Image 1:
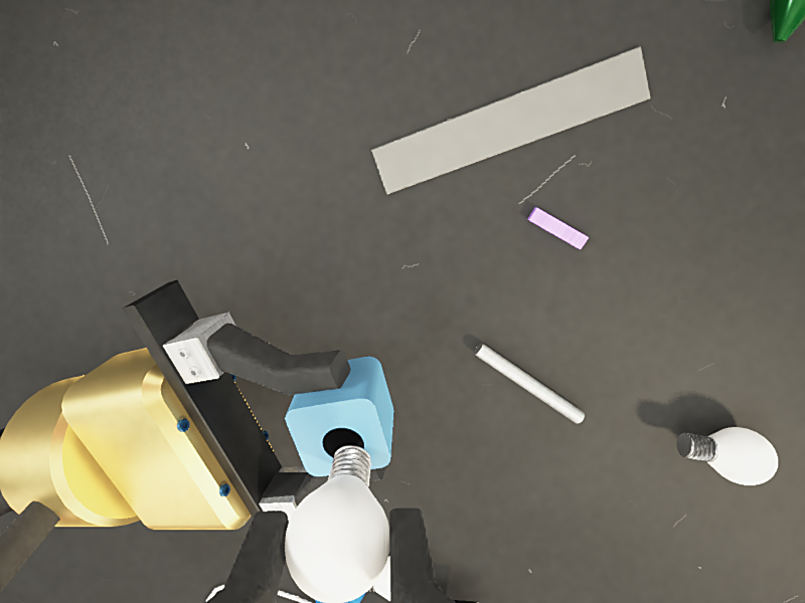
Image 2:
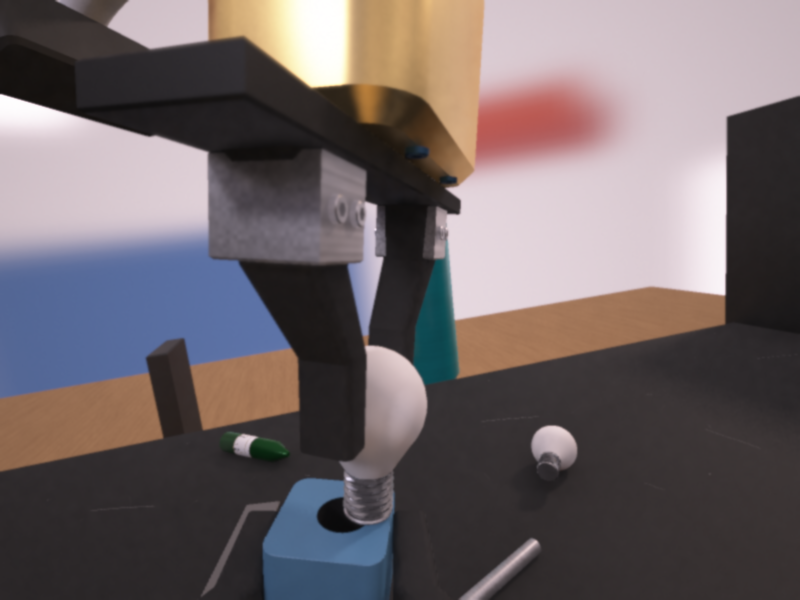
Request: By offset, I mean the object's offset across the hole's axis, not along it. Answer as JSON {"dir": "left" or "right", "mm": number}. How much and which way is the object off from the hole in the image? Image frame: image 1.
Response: {"dir": "right", "mm": 4.2}

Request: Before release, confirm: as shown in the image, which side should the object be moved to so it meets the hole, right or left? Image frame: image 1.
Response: Left

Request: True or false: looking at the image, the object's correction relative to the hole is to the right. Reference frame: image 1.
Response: False

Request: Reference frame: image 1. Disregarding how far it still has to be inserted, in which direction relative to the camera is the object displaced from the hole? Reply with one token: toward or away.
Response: away
